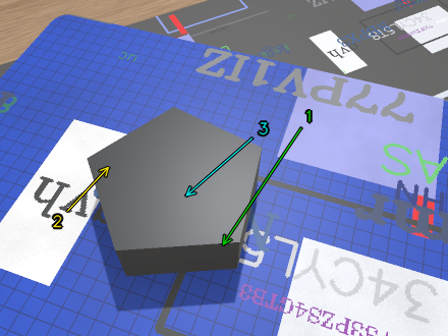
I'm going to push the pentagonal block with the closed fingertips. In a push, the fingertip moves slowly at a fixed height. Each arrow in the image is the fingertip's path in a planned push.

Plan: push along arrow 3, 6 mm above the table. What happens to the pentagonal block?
It slides along with almost no turn.
